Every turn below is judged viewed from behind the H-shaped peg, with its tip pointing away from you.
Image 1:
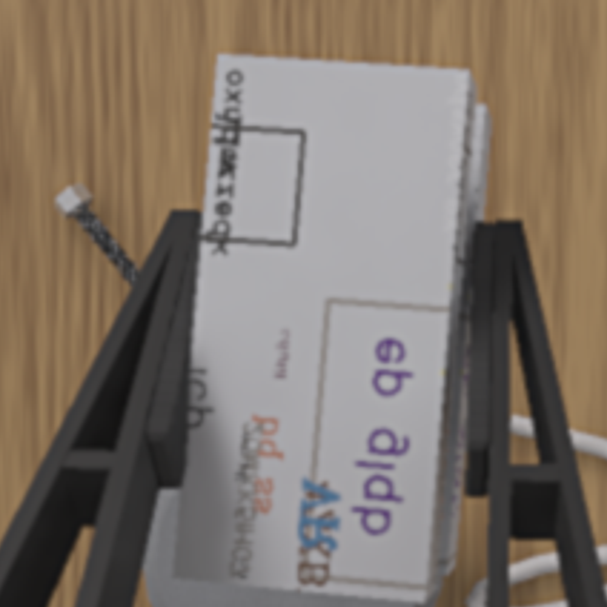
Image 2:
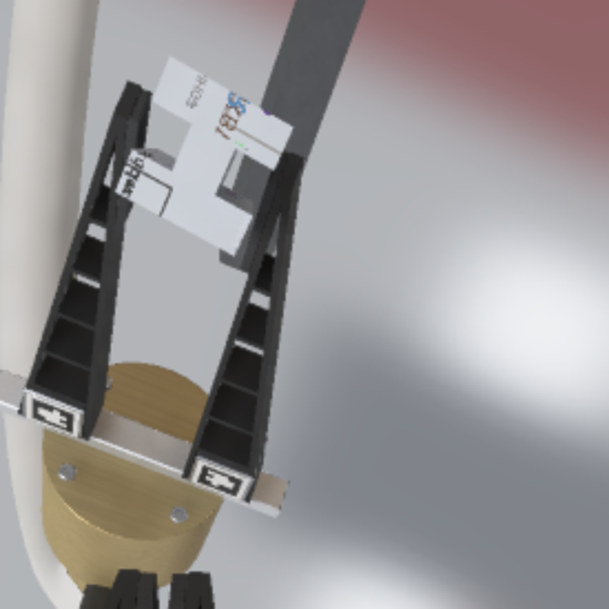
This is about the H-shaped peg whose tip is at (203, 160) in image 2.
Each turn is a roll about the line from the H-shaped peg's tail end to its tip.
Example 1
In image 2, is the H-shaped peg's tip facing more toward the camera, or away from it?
toward
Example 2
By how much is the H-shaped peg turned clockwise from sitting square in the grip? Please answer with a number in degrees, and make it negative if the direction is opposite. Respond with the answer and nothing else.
-5.6
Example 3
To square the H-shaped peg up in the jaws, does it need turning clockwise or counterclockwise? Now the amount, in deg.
clockwise, 5.6°
